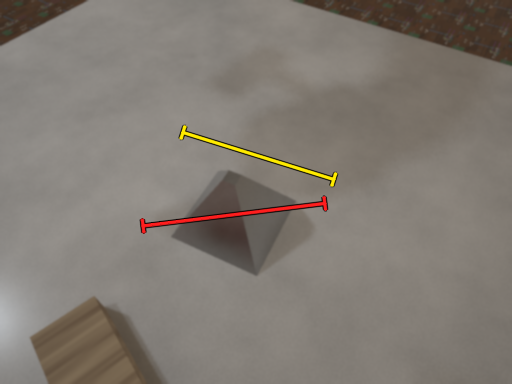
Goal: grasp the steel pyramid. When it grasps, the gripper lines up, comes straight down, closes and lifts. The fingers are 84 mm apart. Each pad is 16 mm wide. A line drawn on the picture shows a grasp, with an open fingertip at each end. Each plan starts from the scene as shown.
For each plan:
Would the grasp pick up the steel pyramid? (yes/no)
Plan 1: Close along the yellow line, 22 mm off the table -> no
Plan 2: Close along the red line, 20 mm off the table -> no
